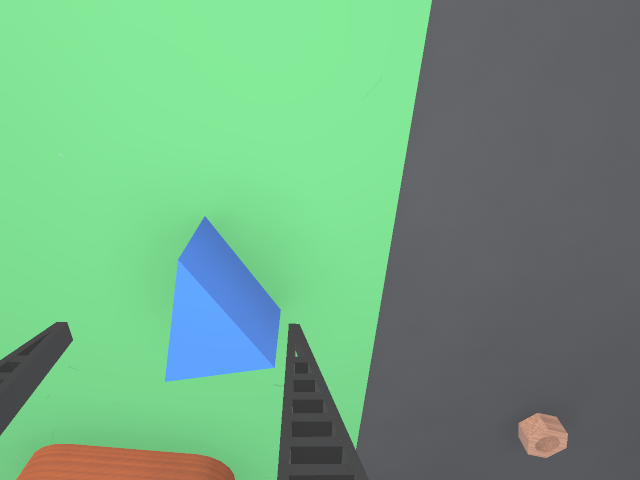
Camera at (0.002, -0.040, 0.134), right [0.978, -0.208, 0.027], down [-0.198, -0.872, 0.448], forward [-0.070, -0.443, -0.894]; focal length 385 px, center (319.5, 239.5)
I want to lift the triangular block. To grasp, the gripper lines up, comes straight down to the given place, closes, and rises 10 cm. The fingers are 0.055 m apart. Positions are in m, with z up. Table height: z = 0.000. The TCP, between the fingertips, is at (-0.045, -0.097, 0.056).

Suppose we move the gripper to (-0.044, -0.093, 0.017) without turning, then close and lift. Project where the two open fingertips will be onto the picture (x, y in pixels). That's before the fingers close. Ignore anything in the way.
(131, 245) and (293, 247)

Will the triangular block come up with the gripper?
Yes

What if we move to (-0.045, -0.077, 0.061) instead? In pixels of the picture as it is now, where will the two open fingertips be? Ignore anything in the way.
(14, 278) and (266, 280)

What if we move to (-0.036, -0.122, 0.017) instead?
(185, 309) and (333, 310)

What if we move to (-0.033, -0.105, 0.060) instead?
(122, 357) and (341, 358)

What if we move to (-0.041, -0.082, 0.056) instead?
(51, 283) and (287, 285)

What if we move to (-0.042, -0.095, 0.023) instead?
(132, 257) and (301, 259)
